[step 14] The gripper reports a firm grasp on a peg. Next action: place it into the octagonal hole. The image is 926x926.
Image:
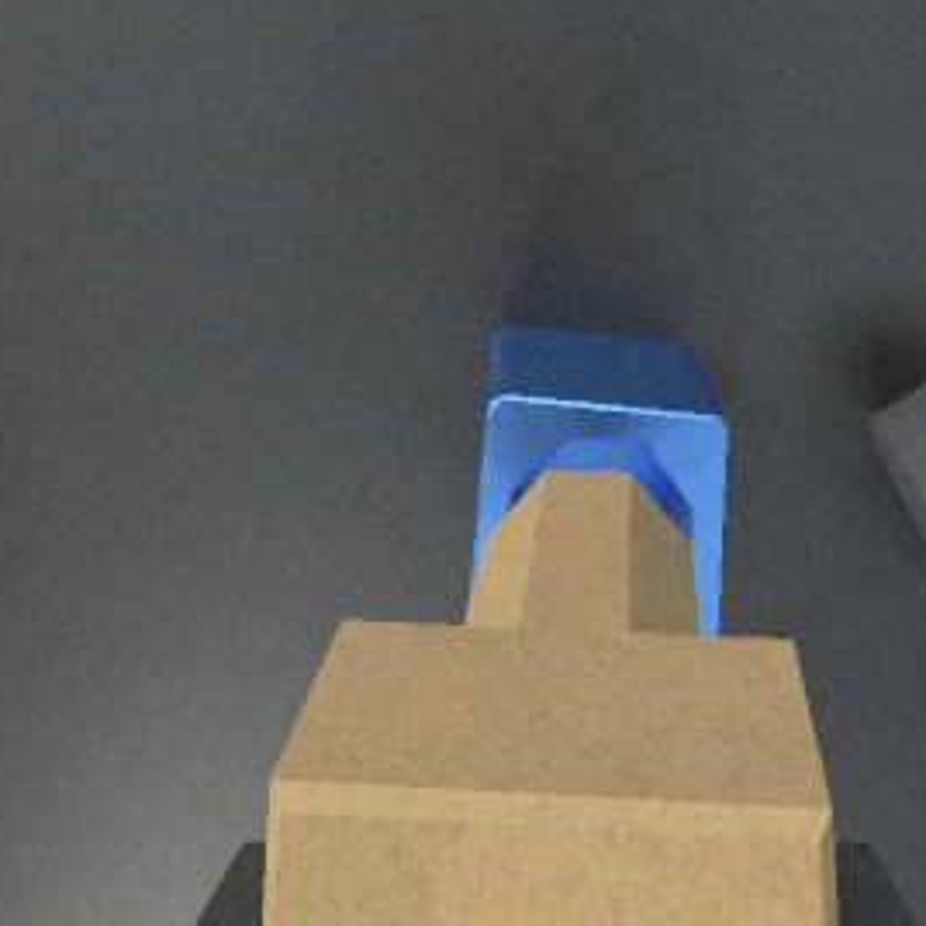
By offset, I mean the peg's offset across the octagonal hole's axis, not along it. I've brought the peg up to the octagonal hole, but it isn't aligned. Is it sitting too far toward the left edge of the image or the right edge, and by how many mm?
The left edge, 1.8 mm
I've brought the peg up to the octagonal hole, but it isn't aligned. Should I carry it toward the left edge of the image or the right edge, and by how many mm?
The right edge, 1.8 mm
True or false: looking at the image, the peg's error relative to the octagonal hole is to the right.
False
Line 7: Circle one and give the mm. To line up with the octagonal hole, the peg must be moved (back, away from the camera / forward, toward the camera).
Back, away from the camera, 5.5 mm
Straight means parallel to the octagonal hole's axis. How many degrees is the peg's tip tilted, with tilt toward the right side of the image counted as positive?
5.8°
